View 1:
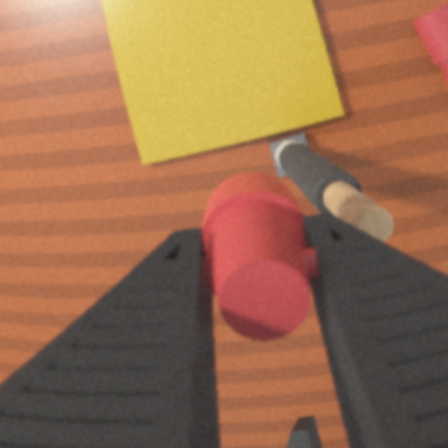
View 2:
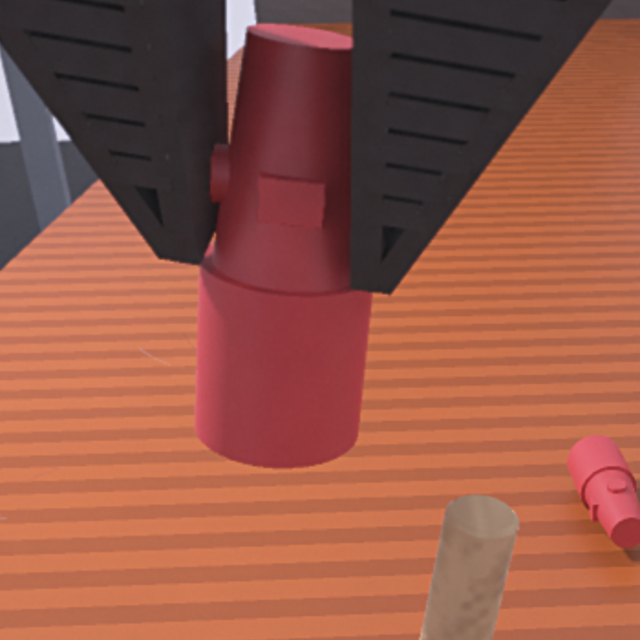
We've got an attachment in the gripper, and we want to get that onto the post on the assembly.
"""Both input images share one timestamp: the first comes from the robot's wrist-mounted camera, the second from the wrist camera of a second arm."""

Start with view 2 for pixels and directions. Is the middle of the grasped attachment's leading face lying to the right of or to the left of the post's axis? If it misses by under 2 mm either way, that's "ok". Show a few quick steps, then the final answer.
Leading end at (277, 429), post at (483, 512)
Gap along the axis ≈ 2.3 mm
Pushed straight on, it lands at (276, 444)
Its miss has a component of 215.3 px to the left
Scale that way ≈ 7.74 px/mm
Offset = 215.3 / 7.74 = 27.8 mm
Final answer: left
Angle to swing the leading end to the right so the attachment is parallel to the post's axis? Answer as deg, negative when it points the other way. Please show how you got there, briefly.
Leading end at (277, 429)
50 mm back along its center line: (304, 37)
If it were straight, that would be at (321, 40)
The difference has a component of 18.5 px to the left
At about 9.2 px/mm, that's 18.5 / 9.2 = 2.0 mm
Its back end leans asin(2.0 / 50) = 2° that way, so its leading end points to the right
Final answer: -2
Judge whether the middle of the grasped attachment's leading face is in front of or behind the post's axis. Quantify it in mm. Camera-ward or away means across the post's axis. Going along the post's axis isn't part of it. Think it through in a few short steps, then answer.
View 2: leading end at (277, 429), post at (483, 512)
View 1: leading end at (252, 216), post at (374, 227)
Let g be the gap along the axis, d the offset away from view 2's camera, and s the offset to the right in view 2
s ≈ -27.8 mm
In view 2 it looks 5.1 mm out along the axis: 0.85 g + 0.52 d + 0.06 s = 5.1
In view 1 it looks -21.7 mm out along the axis: 0.38 g - 0.73 d + 0.57 s = -21.7
Solving: g = 2.3 mm, d = 9.2 mm
Final answer: behind, 9.2 mm
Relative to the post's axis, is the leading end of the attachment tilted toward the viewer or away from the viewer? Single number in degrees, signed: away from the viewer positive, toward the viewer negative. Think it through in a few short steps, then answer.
If it were straight, the attachment would be seen about 61° from end-on
It's seen about 61° from end-on
Its back end leans 61 - 61 = 0°
Final answer: 0
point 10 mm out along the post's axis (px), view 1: (387, 237)
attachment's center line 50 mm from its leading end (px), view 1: (264, 301)
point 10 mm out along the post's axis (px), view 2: (497, 445)
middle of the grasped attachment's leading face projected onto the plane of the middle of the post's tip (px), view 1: (251, 214)
